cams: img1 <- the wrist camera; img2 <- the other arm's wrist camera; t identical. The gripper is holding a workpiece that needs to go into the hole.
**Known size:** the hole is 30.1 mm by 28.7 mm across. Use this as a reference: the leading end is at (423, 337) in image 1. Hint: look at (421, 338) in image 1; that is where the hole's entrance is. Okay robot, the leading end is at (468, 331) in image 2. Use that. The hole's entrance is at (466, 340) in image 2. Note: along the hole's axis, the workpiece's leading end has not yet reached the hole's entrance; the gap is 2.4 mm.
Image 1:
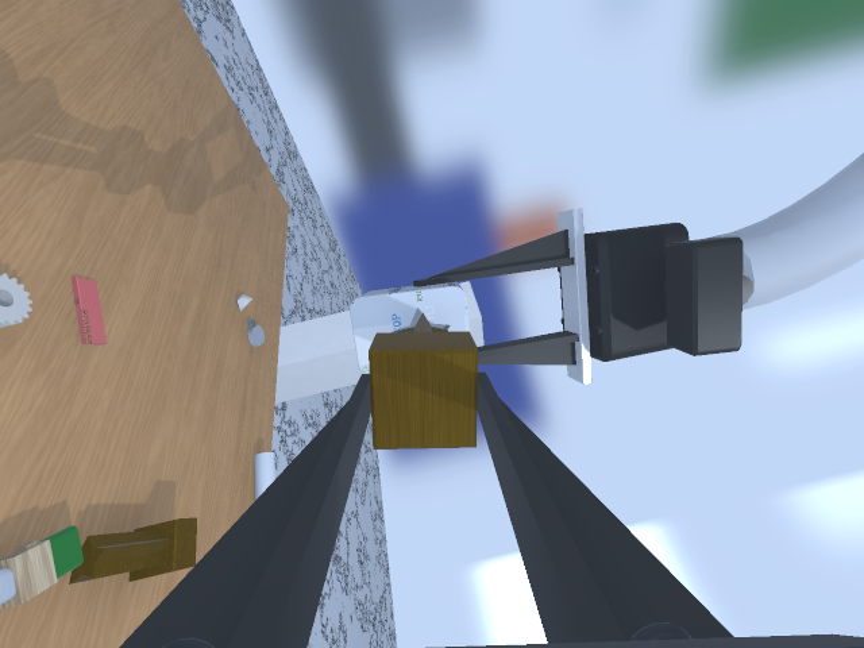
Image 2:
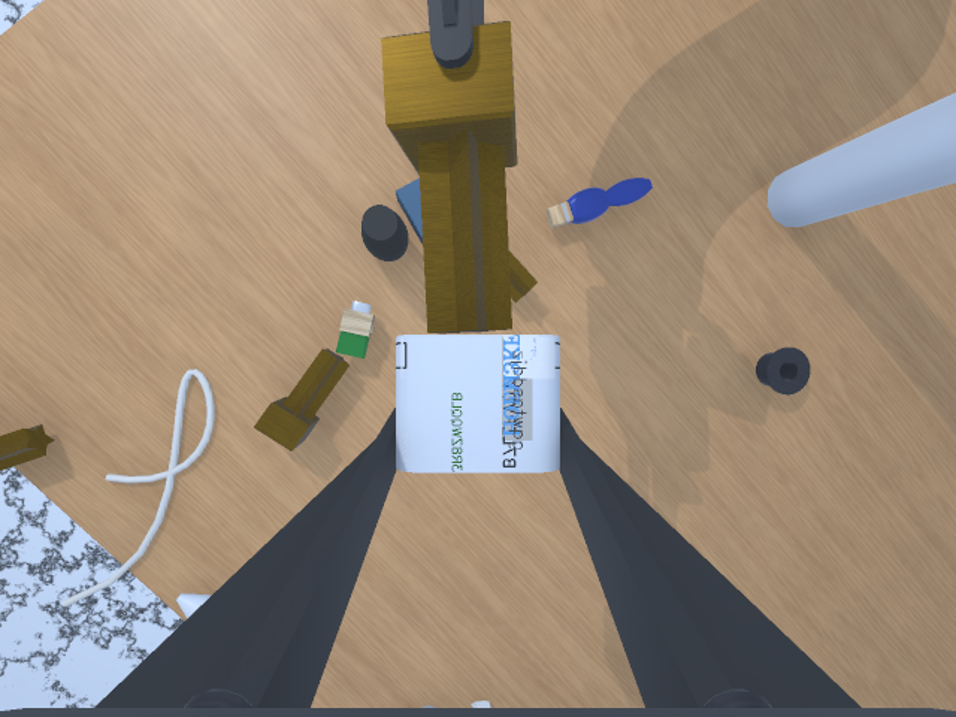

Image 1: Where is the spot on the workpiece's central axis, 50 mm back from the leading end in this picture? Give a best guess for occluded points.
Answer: (423, 373)
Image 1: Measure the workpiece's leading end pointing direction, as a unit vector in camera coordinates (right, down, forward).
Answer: [-0.03, -0.22, 0.97]
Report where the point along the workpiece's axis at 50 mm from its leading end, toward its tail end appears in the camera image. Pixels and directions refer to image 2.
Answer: (459, 157)
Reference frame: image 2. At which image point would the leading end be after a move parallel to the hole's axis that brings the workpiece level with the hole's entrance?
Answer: (468, 339)
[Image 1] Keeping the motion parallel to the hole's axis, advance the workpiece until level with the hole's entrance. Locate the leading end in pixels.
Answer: (423, 336)
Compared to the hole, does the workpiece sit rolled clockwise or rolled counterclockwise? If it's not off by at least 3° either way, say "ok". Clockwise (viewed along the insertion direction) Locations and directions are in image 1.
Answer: Clockwise
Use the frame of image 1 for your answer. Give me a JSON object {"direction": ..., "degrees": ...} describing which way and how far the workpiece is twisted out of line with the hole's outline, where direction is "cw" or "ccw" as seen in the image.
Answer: {"direction": "cw", "degrees": 7}
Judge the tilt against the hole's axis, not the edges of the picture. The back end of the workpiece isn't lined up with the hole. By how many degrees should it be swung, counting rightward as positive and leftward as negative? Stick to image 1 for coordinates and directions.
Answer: -3°
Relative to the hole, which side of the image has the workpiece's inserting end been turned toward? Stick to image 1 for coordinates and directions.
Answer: Left
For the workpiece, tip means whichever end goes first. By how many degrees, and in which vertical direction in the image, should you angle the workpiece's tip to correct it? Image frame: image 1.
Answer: 2° down
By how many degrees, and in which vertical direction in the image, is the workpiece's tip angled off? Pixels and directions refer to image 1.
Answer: 2° up
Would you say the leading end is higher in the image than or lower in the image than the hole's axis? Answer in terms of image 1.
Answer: Higher
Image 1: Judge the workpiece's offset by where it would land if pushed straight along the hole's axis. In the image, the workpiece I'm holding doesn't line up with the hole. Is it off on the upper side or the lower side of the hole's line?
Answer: upper
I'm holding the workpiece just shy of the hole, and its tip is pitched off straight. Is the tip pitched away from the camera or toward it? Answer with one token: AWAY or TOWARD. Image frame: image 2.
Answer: AWAY
